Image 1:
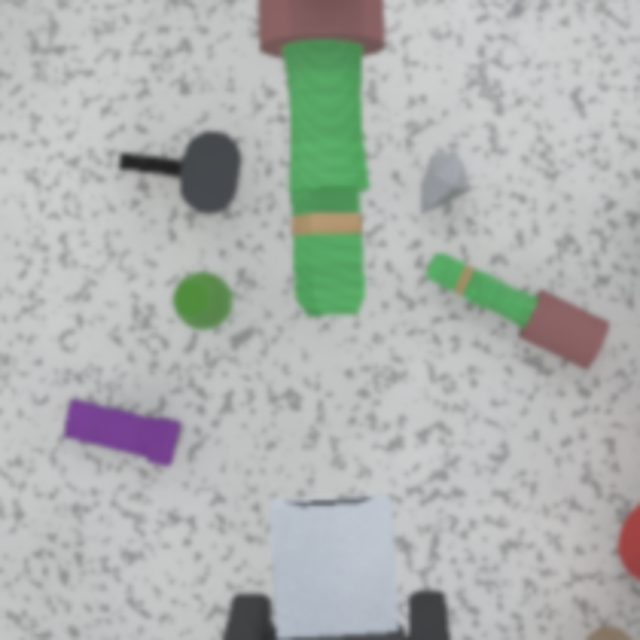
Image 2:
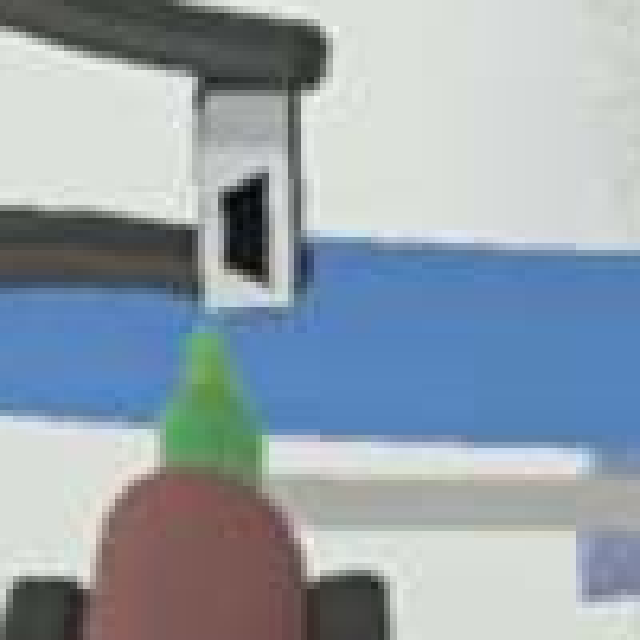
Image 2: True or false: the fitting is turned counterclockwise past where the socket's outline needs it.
True
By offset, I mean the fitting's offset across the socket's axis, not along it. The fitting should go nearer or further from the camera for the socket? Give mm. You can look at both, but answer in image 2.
Nearer, 3 mm.
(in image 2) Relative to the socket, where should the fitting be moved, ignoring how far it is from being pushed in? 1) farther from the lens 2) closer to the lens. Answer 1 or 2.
2
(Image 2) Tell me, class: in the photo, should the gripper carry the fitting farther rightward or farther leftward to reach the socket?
It should carry it farther rightward.
